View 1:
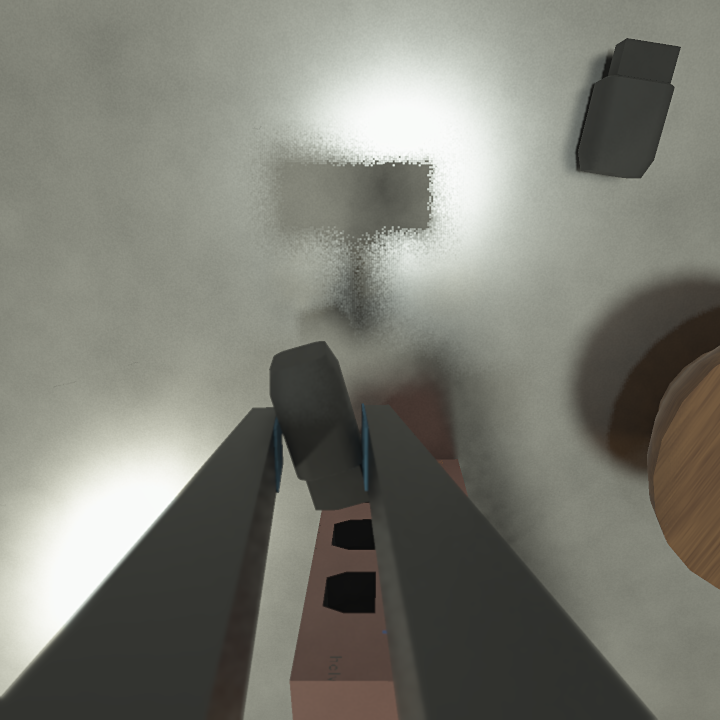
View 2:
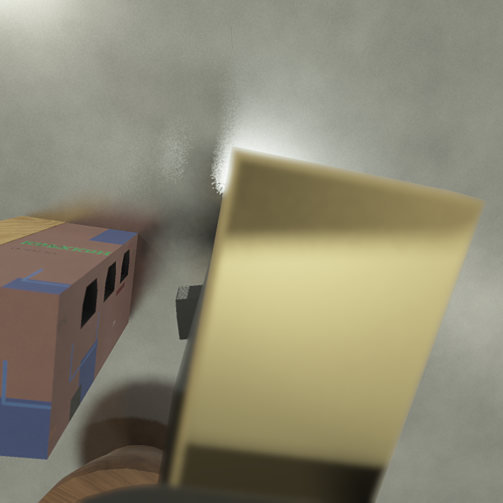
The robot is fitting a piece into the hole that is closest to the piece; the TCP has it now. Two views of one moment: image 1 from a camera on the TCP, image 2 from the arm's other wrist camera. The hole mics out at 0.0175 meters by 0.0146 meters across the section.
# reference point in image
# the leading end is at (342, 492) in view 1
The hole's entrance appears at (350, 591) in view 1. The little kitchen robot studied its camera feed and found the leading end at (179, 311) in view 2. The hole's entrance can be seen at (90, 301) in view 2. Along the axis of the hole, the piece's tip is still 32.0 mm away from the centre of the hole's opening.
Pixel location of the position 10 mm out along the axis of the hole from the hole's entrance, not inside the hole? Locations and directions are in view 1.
(348, 561)

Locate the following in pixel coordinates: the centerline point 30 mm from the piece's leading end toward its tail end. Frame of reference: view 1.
(309, 389)

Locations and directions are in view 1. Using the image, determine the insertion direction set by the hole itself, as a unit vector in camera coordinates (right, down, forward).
[0.03, 0.96, 0.29]

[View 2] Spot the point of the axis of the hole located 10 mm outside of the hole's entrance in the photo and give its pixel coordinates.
(118, 304)

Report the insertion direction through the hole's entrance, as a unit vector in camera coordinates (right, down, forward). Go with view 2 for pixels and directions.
[-0.98, -0.14, -0.11]

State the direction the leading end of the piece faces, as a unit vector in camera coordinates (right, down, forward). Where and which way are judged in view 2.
[-0.99, 0.09, -0.05]

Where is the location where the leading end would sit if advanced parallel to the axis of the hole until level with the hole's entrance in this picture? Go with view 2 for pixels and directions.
(89, 299)

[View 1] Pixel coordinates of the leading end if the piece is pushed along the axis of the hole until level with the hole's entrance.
(346, 593)

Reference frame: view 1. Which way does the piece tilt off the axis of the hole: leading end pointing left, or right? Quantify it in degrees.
right, 13°

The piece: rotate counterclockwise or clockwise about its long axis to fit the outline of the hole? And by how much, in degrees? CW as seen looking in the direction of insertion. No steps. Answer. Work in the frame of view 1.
clockwise, 6°

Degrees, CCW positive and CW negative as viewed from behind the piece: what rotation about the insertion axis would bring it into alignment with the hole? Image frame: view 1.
-6°

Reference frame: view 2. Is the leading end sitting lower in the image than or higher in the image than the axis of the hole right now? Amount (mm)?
higher, 0.5 mm
